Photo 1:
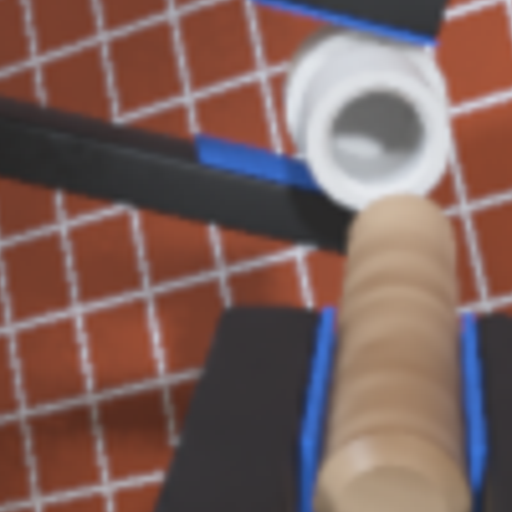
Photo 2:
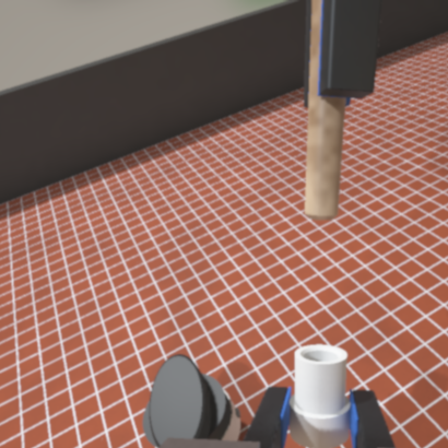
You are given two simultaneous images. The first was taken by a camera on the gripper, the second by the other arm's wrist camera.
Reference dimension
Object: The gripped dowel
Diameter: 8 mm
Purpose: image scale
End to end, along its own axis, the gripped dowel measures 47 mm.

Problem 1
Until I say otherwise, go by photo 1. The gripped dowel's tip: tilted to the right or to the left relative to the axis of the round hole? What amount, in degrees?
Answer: Right, 6°

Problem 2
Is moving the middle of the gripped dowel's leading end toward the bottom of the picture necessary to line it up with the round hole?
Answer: Yes

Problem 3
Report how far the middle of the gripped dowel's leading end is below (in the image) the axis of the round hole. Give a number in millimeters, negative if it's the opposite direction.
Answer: -0.9

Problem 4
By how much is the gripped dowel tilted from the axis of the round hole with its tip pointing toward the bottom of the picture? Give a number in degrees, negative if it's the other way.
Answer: 0

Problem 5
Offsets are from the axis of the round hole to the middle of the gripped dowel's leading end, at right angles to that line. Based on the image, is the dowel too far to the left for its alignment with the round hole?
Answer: Yes

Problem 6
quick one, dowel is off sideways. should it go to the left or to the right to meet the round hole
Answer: to the right

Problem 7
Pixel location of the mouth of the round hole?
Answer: [378, 141]

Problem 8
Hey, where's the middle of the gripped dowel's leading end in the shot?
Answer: [402, 238]

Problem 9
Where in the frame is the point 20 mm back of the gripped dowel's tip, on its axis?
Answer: [398, 328]

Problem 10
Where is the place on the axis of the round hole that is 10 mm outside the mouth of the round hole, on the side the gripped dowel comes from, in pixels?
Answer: [387, 167]

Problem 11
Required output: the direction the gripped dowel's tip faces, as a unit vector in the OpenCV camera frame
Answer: [0.07, -0.16, 0.99]

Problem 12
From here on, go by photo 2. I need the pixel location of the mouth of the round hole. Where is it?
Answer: [320, 353]

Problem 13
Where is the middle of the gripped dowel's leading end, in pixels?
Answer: [321, 218]

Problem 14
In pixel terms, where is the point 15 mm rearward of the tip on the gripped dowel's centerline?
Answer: [324, 151]

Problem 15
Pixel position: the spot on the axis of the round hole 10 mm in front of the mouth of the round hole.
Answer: [321, 318]

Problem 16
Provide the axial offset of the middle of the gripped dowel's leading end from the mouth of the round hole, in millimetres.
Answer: 35.4 mm

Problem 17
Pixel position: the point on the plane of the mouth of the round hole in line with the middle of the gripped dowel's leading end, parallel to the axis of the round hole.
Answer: [318, 355]

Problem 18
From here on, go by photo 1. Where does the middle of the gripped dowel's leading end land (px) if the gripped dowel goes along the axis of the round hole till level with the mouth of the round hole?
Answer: [367, 132]

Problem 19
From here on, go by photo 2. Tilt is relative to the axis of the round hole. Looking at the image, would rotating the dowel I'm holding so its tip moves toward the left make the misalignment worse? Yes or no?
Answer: Yes

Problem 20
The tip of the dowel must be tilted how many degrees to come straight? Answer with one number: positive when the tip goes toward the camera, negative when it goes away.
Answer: +6°
